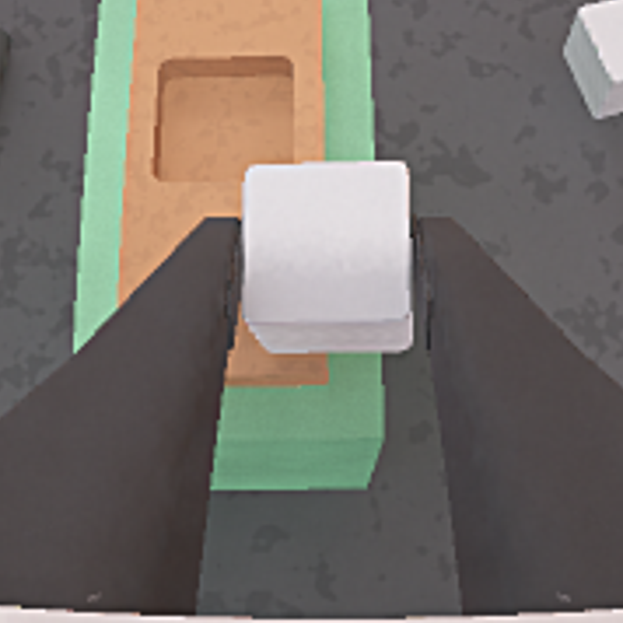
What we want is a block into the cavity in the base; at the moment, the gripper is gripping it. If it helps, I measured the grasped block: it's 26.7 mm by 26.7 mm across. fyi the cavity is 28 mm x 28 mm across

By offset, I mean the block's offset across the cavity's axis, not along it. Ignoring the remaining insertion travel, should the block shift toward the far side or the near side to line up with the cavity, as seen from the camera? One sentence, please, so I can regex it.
It should shift toward the far side.

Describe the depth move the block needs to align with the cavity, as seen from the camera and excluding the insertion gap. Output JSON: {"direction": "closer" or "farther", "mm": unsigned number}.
{"direction": "farther", "mm": 39}

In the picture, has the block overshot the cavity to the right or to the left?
It has overshot to the right.

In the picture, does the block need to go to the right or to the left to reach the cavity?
It needs to go to the left.

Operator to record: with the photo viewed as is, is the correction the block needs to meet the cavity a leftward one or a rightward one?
Leftward

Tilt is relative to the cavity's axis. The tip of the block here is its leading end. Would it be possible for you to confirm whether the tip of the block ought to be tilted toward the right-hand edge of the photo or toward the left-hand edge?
It ought to be tilted toward the left-hand edge.

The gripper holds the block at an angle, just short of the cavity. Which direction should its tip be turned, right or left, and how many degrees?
Left, 5 degrees

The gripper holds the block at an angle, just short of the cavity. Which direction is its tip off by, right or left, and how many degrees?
Right, 5 degrees
